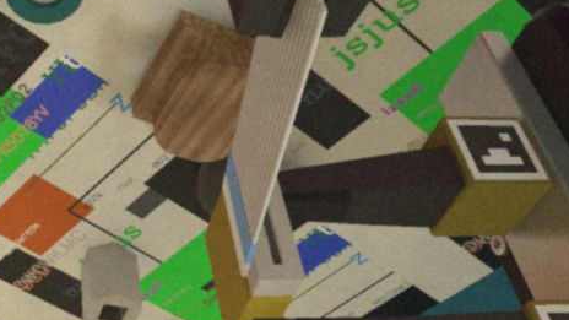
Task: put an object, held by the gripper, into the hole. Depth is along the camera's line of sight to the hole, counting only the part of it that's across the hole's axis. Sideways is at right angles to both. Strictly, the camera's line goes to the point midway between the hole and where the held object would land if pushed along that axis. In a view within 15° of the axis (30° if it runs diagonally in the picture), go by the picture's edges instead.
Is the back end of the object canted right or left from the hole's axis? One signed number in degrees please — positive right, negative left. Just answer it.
-4

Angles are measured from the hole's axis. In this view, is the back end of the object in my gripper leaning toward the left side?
Yes

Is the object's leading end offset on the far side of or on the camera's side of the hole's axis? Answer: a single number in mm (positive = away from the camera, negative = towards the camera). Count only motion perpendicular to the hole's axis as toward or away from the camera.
-5.5

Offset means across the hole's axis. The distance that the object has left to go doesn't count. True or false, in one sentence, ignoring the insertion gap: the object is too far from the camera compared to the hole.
False, it is not too far from the camera.

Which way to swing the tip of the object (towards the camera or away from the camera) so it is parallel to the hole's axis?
Towards
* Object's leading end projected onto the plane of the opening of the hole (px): (233,231)
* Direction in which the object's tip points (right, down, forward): [0.03, 0.59, 0.81]
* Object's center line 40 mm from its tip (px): (278,57)
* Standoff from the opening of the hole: 0.5 mm
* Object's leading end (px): (234,229)

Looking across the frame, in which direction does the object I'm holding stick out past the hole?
To the left.

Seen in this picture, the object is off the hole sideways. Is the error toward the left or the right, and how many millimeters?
Toward the left, 3.9 mm
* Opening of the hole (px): (266,217)
